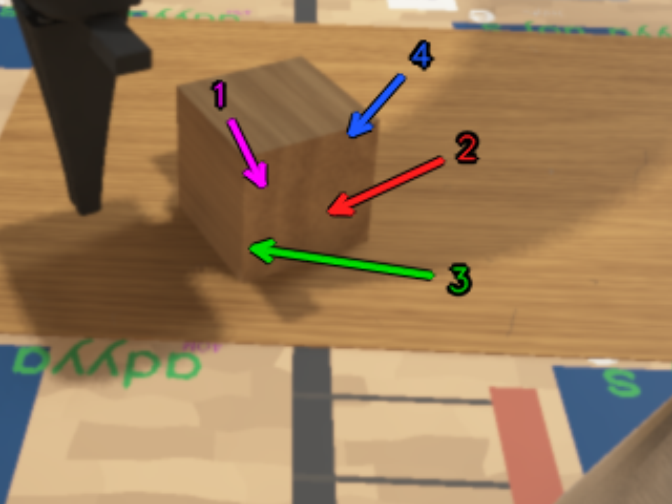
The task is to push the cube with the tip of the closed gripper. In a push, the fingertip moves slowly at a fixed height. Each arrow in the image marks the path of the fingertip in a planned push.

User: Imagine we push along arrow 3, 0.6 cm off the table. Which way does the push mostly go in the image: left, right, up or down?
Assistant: left

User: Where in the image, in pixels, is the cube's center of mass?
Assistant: (273, 164)

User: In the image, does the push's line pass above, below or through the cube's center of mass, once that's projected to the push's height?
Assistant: Below it

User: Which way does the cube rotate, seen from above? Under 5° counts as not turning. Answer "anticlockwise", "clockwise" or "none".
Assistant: clockwise
